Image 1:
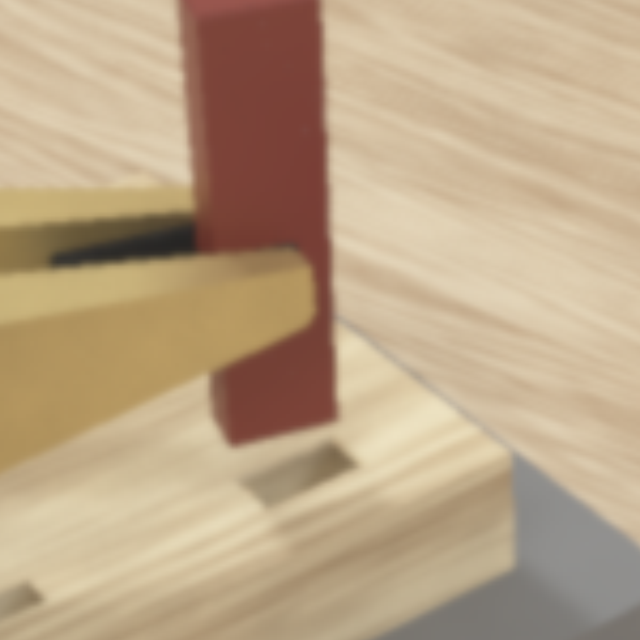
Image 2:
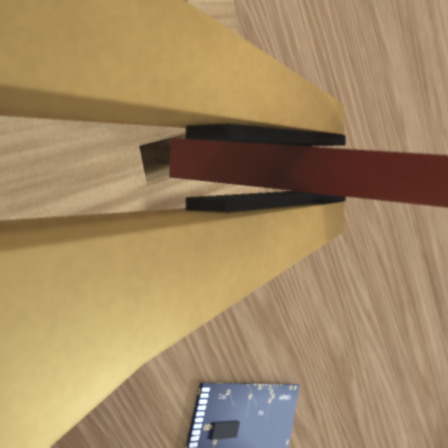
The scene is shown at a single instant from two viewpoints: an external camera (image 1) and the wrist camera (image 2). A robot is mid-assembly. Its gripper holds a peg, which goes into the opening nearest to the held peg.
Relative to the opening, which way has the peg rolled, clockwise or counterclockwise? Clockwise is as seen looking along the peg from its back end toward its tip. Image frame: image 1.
clockwise
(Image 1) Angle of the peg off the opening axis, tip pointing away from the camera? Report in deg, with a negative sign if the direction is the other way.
4
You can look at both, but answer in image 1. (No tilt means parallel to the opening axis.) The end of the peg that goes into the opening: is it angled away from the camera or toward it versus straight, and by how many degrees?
Away from the camera, 4°
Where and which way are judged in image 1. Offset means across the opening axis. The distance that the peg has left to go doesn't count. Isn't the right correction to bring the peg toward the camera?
No
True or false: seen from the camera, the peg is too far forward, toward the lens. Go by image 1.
True
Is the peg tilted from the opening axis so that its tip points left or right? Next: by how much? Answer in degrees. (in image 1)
2° left
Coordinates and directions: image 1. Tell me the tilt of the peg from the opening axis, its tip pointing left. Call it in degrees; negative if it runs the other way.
2
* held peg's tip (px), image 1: [275, 422]
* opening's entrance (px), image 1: [300, 471]
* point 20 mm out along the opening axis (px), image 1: [290, 368]
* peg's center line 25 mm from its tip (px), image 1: [267, 292]
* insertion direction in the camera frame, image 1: [-0.04, 0.71, 0.71]
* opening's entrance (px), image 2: [175, 155]
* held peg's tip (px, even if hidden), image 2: [199, 158]
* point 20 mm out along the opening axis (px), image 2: [240, 154]
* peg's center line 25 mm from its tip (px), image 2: [291, 165]
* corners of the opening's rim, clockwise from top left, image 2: [141, 145], [199, 130], [205, 163], [148, 182]
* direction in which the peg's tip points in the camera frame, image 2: [-0.87, -0.07, 0.49]
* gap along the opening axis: 11.3 mm
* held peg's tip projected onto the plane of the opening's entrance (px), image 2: [163, 158]
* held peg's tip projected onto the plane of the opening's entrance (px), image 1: [281, 480]
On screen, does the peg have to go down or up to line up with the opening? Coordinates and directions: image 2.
Up
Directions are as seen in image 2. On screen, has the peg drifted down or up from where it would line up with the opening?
Down
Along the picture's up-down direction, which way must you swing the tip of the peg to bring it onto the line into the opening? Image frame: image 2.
Downward
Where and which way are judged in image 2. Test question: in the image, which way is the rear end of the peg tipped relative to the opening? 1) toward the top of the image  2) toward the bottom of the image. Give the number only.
2
